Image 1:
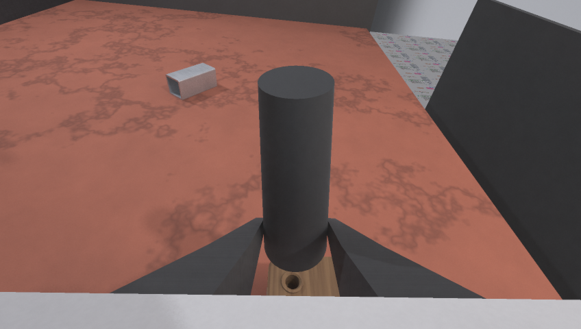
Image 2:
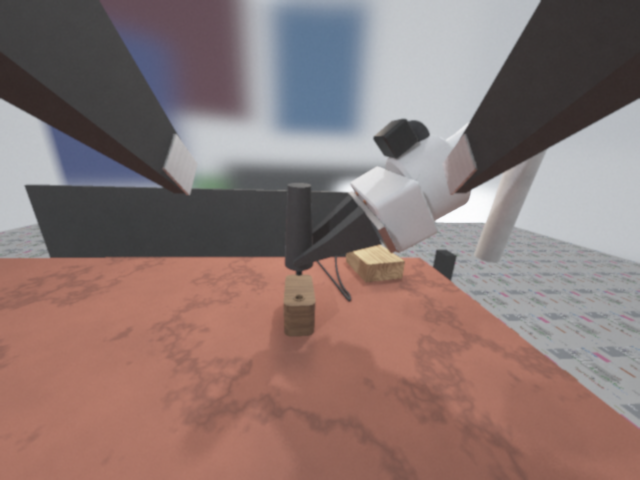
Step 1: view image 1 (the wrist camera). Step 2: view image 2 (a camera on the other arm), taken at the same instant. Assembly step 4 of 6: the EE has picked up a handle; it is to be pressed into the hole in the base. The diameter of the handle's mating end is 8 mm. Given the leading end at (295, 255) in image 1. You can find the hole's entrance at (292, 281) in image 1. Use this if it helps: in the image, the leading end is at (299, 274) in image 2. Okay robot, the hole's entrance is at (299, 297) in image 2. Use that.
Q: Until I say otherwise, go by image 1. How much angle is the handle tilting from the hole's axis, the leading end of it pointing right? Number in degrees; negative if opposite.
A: 6
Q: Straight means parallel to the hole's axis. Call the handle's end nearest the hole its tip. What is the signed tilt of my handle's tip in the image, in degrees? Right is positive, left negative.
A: 6°
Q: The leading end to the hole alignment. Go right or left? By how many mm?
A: Right, 1.4 mm
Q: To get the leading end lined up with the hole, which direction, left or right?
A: Right
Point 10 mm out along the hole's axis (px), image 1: (294, 273)
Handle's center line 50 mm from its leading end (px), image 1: (295, 190)
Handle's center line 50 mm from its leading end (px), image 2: (299, 231)
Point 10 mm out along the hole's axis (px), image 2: (299, 289)
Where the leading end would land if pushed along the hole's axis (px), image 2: (299, 297)
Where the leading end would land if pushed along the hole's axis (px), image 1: (290, 280)
